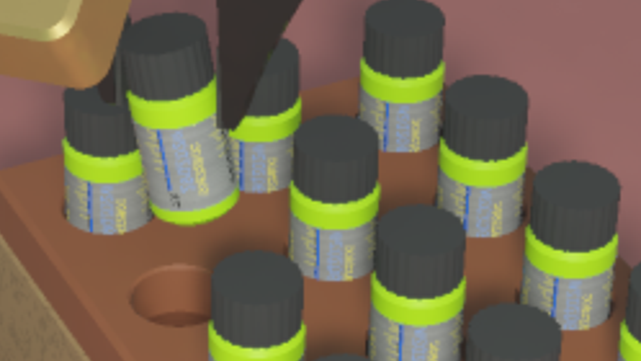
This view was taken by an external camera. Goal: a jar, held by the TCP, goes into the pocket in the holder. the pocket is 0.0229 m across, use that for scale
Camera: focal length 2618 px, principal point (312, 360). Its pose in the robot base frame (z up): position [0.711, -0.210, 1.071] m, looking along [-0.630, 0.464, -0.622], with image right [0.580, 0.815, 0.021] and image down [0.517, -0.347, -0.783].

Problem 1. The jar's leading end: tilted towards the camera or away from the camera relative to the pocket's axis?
towards

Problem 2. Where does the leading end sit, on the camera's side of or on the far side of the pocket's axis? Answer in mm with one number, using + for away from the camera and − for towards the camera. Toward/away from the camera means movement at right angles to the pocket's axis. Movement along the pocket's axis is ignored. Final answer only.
14.0

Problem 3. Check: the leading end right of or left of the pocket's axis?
right

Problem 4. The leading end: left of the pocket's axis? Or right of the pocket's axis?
right

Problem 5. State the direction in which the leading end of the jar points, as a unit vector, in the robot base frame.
[0.14, 0.10, -0.99]

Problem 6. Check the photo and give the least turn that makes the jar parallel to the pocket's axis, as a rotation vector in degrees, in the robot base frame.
[-6, 8, 0]

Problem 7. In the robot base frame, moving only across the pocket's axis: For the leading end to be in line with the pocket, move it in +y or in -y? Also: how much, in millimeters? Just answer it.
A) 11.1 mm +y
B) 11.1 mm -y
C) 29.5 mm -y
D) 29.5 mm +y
B

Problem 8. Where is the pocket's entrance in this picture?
(179, 295)

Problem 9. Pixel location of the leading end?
(196, 205)

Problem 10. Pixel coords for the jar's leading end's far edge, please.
(196, 186)

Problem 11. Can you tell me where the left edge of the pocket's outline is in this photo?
(131, 295)

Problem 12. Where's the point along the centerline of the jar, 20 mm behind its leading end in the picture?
(182, 132)

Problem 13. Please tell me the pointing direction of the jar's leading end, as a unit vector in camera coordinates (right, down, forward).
[0.14, 0.81, 0.57]

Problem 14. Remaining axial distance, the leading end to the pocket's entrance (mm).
15.9 mm

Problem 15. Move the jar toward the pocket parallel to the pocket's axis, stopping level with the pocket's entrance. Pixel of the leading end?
(196, 259)
